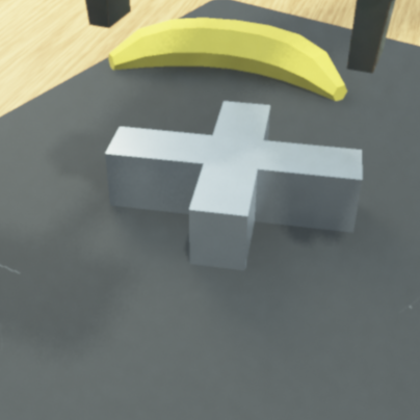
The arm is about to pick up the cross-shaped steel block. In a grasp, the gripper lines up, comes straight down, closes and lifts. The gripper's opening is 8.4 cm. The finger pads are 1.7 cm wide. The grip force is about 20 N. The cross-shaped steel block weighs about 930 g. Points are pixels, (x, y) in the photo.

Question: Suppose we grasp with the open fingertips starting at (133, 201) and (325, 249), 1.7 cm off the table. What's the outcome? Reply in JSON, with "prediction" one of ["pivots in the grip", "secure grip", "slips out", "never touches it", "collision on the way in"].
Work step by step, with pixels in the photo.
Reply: Way in: clear.
The fingers overlap it by 1.2 cm from their tips.
Width at the pads: 2.6 cm
Once gripped, the pads press on it about 5° from head-on.
Weight: about 930 g
Center of mass: (233, 178), 3.7 cm horizontally from the middle of where it's gripped
That's more twist than the pads can resist.
Answer: {"prediction": "pivots in the grip"}
